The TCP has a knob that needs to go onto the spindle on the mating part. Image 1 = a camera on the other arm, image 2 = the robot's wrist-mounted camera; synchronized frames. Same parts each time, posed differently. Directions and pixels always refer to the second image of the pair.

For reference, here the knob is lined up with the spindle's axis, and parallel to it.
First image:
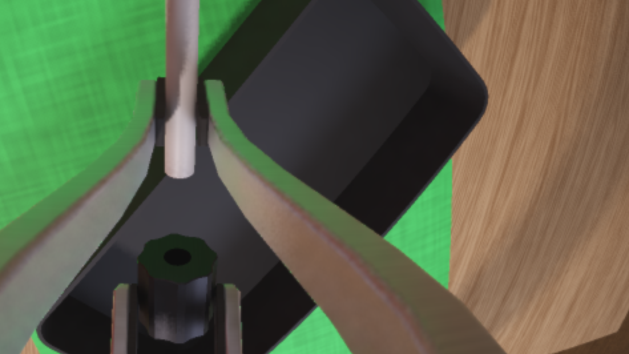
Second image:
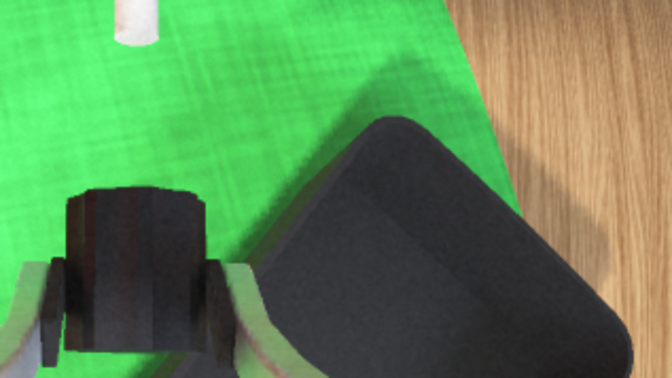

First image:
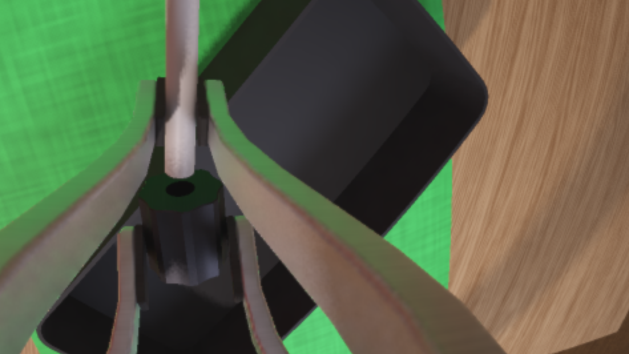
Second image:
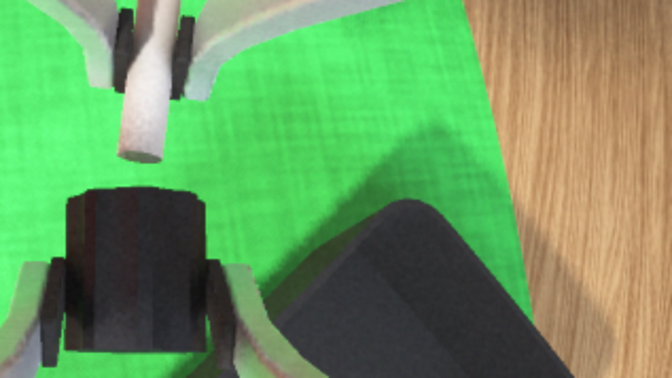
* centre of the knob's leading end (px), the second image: (136, 200)
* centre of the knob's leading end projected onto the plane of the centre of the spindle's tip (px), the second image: (141, 160)

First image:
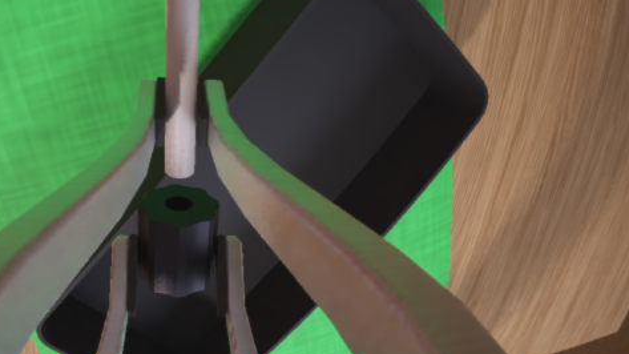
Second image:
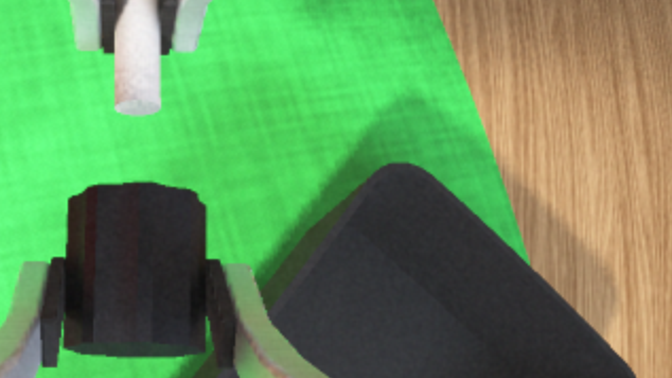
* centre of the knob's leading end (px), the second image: (137, 201)
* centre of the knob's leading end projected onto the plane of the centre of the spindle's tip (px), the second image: (137, 119)

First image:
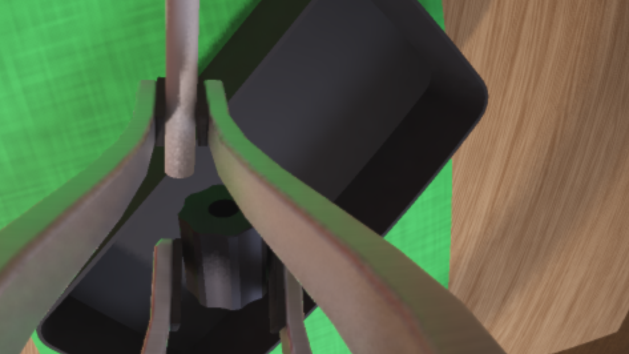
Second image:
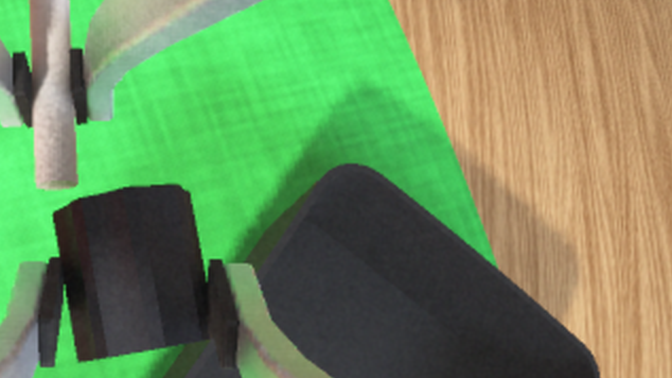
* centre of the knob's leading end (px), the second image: (120, 201)
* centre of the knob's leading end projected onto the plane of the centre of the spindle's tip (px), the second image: (119, 169)

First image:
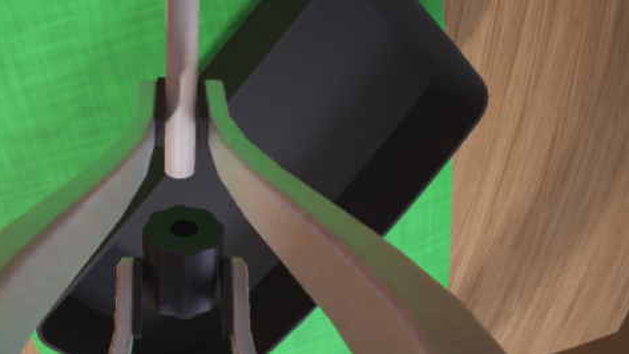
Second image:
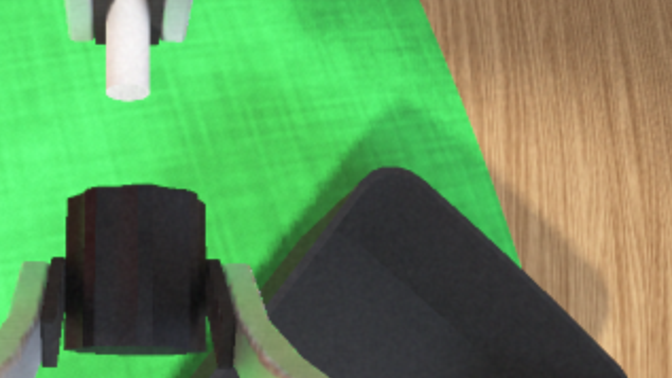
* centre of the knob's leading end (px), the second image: (136, 200)
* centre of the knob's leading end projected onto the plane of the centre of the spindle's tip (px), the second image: (136, 94)
